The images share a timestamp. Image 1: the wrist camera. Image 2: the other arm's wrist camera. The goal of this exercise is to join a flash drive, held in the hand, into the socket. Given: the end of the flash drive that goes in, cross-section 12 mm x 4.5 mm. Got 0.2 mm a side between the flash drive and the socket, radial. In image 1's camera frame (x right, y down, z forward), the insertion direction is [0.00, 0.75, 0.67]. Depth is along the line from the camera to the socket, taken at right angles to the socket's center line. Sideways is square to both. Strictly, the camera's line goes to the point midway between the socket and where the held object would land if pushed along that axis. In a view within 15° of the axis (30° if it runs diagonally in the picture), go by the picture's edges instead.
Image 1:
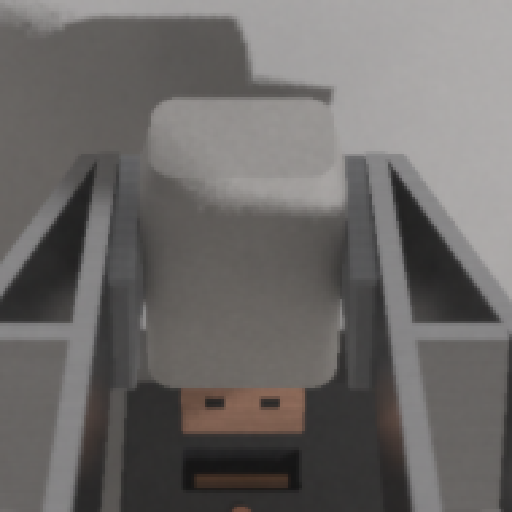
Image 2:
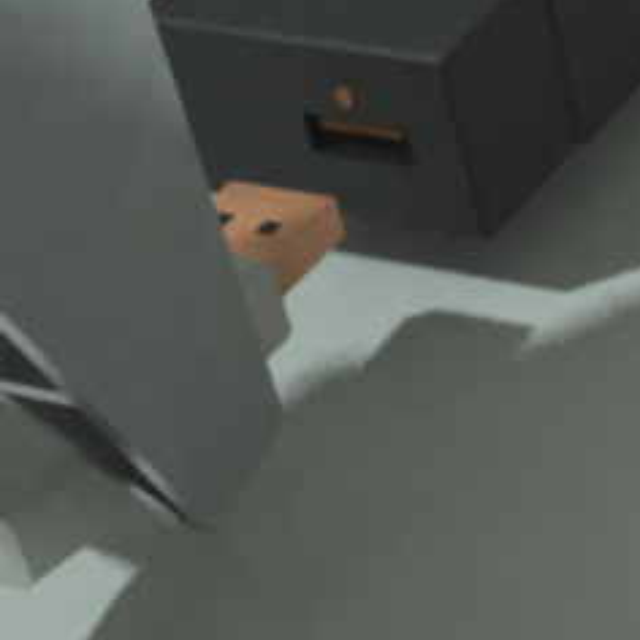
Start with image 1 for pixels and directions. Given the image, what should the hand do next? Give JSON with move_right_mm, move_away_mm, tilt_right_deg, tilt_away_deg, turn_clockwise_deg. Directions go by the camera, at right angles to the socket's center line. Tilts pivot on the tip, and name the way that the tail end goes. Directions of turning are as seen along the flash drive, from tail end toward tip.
{"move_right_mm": -0.1, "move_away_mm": -0.1, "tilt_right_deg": 0, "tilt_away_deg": 0, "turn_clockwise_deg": 0}

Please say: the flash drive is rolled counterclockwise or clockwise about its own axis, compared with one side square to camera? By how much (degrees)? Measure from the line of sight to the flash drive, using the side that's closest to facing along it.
0 deg
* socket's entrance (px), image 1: (241, 469)
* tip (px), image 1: (242, 412)
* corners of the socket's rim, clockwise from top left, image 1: (182, 448), (300, 448), (301, 491), (181, 491)
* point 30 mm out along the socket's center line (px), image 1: (241, 306)
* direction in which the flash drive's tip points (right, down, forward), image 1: [0.00, 0.75, 0.67]
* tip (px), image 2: (289, 207)
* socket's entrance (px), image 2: (358, 140)
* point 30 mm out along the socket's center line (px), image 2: (157, 334)
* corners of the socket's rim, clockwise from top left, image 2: (301, 112), (405, 128), (416, 168), (312, 151)
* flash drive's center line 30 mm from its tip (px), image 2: (69, 418)
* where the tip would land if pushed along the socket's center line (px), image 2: (357, 140)
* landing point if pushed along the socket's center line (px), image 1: (242, 468)

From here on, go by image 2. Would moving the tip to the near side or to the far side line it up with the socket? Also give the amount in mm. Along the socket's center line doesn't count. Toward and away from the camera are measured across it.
near side, 0.1 mm
